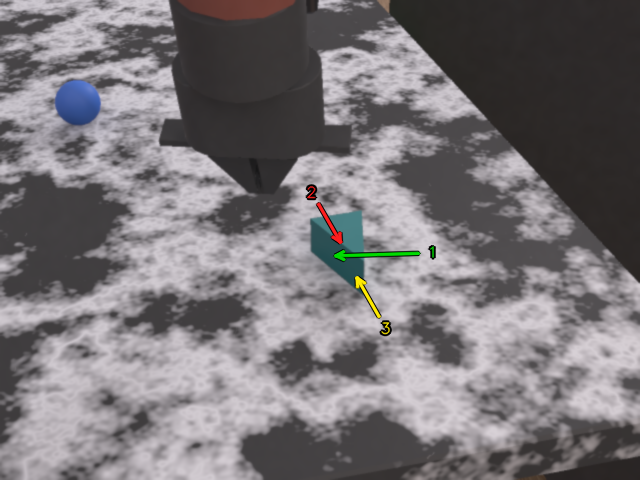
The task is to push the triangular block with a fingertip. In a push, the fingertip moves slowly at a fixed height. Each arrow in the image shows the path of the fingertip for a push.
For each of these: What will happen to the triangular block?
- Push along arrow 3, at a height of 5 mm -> It slides along with almost no turn.
